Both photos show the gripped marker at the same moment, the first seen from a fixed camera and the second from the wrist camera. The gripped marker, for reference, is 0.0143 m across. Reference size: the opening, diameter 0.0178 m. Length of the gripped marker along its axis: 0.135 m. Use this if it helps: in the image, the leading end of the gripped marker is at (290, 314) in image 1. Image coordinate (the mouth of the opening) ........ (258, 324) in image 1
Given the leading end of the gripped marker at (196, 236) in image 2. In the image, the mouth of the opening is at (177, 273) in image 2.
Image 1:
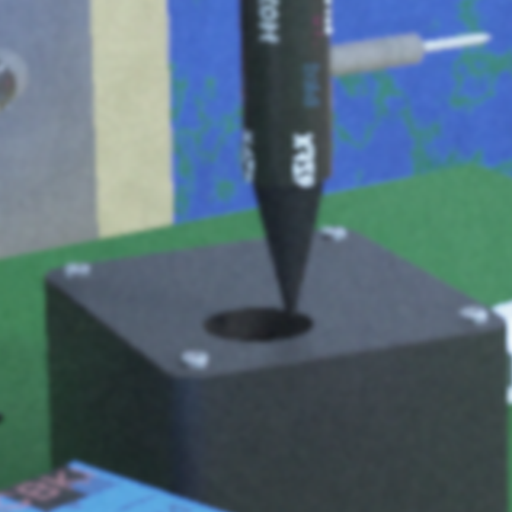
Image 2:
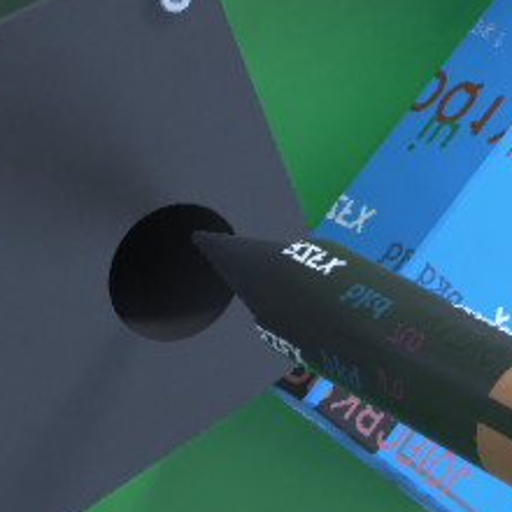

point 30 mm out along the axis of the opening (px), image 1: (254, 141)
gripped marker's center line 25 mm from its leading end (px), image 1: (287, 161)
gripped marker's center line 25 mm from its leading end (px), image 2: (320, 304)
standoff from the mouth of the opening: 2.0 mm
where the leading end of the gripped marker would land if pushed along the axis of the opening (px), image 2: (187, 231)
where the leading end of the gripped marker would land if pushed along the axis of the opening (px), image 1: (291, 326)
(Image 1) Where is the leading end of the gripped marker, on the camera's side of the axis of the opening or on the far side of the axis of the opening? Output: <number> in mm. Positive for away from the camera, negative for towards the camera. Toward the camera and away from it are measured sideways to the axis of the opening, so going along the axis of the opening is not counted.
-1.3
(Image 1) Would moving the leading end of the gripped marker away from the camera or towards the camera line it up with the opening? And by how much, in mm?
1.3 mm away
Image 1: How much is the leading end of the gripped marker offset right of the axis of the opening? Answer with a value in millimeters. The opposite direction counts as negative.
+5.1
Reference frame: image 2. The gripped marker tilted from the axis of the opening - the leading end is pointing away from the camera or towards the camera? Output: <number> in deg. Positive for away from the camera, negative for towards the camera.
0
